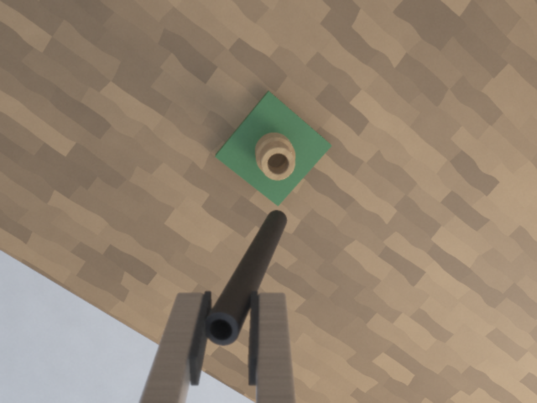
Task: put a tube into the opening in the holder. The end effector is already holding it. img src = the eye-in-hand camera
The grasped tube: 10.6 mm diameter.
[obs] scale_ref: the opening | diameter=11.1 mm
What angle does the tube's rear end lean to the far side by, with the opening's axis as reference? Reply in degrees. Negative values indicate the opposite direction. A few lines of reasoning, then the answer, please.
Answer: Tip at (276, 219)
50 mm back along its center line: (259, 254)
If it were straight, that would be at (287, 264)
The difference has a component of 14.8 px to the near side
At about 2.2 px/mm, that's 14.8 / 2.2 = 6.7 mm
Its rear end leans asin(6.7 / 50) = 8° that way, so its tip points to the far side
Answer: -8

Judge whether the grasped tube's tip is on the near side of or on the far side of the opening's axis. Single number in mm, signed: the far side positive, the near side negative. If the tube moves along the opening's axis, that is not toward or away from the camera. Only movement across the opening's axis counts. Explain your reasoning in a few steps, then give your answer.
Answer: Tip at (276, 219), opening at (278, 163)
Gap along the axis ≈ 11.3 mm
Pushed straight in, it lands at (275, 212)
Its miss has a component of 45.9 px to the far side
Scale that way ≈ 1.81 px/mm
Offset = 45.9 / 1.81 = 25.4 mm
Answer: 25.4

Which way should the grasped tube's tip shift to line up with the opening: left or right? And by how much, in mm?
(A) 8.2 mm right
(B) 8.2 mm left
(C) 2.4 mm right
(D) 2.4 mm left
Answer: A

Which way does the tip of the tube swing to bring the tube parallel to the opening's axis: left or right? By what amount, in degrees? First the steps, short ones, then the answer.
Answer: Tip at (276, 219)
50 mm back along its center line: (259, 254)
If it were straight, that would be at (287, 264)
The difference has a component of 24.1 px left
At about 2.43 px/mm, that's 24.1 / 2.43 = 9.9 mm
Its rear end leans asin(9.9 / 50) = 11° that way, so its tip points right
Answer: 11 degrees left

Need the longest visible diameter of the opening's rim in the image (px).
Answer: 21

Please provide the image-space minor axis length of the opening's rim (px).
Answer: 21

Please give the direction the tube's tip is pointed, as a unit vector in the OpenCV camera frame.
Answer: [0.17, -0.24, 0.95]

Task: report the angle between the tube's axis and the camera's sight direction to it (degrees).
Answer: 19
